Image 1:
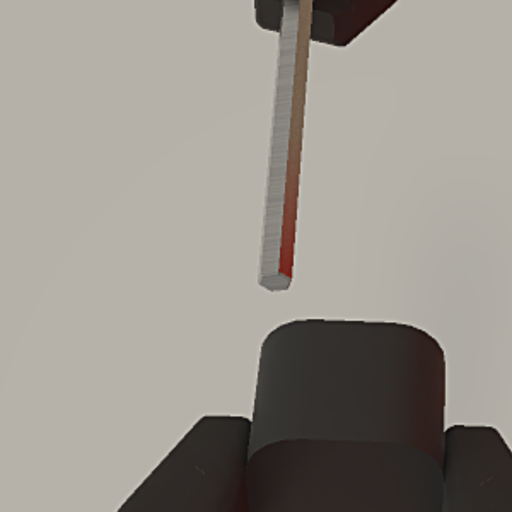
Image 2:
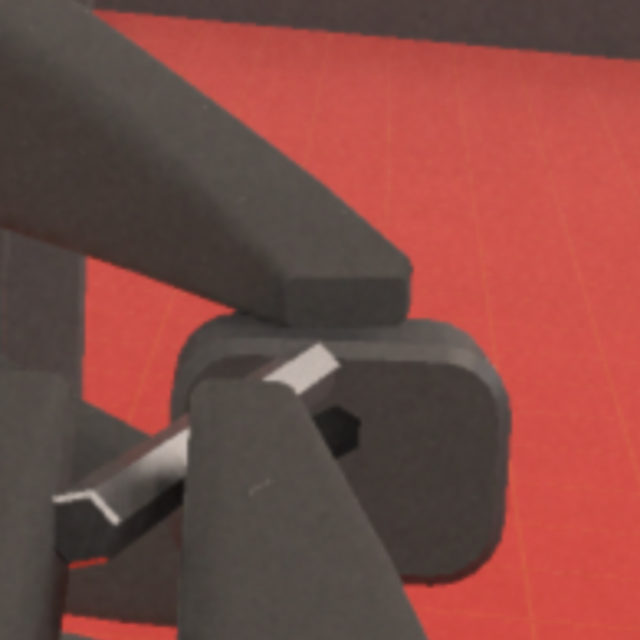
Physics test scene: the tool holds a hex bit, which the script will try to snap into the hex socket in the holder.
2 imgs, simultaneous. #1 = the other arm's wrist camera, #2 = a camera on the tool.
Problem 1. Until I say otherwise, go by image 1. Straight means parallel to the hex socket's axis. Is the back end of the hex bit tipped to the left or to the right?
left
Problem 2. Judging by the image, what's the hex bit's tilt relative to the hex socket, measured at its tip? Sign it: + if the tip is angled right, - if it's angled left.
2°
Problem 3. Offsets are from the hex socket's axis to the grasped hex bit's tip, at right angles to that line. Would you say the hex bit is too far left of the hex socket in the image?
Yes
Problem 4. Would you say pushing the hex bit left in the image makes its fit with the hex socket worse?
Yes
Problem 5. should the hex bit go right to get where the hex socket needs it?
yes
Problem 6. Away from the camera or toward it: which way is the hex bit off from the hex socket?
toward
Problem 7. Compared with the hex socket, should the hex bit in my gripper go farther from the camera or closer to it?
It should go farther from the camera.
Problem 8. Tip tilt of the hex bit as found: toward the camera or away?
As found, the tip is tilted 13° away from the camera.
